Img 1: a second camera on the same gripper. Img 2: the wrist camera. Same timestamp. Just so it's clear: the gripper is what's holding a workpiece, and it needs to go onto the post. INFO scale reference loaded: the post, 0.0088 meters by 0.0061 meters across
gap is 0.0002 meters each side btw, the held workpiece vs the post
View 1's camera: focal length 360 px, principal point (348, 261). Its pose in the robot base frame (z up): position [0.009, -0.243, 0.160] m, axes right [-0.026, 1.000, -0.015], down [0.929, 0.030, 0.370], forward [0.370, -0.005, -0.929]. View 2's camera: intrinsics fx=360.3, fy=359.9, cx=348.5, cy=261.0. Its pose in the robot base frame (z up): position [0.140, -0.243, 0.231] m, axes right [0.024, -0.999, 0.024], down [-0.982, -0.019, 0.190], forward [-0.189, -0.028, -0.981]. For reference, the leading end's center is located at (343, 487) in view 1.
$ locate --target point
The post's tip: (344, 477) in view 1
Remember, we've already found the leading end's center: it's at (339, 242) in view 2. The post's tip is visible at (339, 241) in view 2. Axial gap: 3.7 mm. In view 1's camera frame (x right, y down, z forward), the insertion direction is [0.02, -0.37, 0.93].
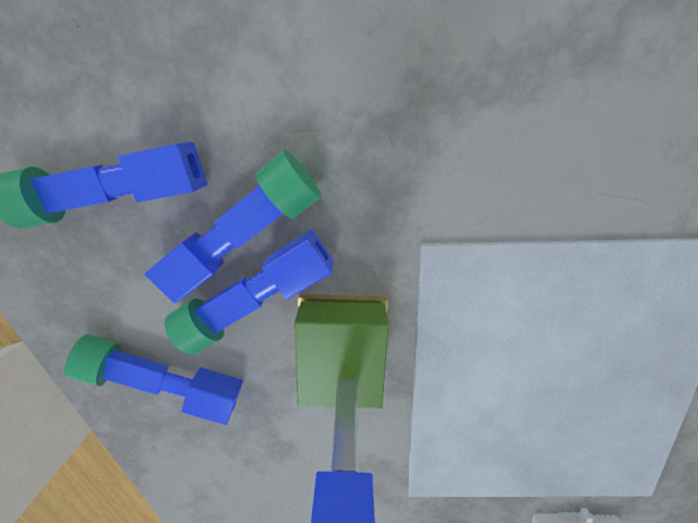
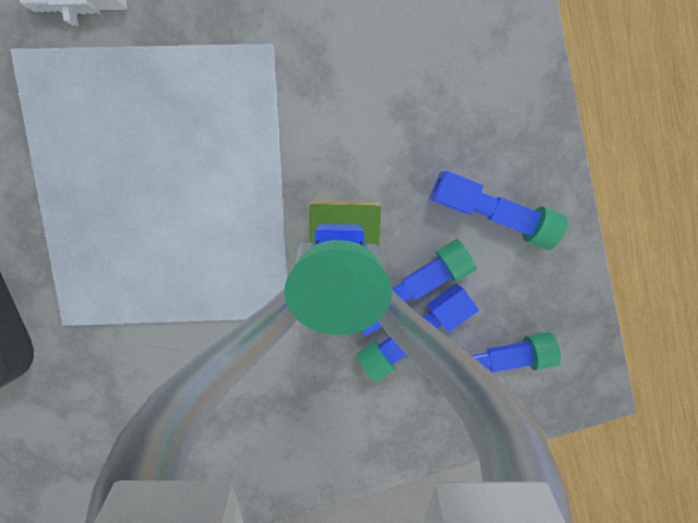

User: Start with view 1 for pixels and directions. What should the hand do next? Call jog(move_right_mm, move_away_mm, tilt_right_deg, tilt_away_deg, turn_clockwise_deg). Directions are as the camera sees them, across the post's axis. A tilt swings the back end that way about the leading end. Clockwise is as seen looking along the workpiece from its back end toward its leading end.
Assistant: jog(0.0, 0.0, 0, 0, 0)
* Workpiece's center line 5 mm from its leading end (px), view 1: (343, 503)
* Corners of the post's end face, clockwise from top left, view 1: (330, 470), (358, 470), (357, 484), (330, 483)
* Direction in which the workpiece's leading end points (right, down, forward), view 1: [0.02, -0.37, 0.93]
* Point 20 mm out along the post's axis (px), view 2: (339, 248)
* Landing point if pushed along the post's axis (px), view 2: (339, 241)
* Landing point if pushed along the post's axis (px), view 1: (344, 477)
